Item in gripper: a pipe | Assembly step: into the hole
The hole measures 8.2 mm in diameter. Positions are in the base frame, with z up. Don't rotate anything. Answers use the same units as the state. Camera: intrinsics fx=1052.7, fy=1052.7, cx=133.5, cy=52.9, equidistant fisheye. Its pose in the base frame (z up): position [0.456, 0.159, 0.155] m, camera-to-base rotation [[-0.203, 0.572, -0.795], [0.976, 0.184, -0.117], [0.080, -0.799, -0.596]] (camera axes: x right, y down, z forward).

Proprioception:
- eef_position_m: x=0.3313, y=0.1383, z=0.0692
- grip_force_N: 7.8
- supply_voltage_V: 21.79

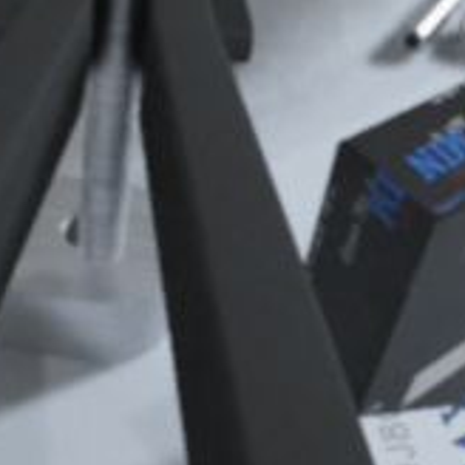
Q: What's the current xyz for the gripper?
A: x=0.3313, y=0.1383, z=0.0692
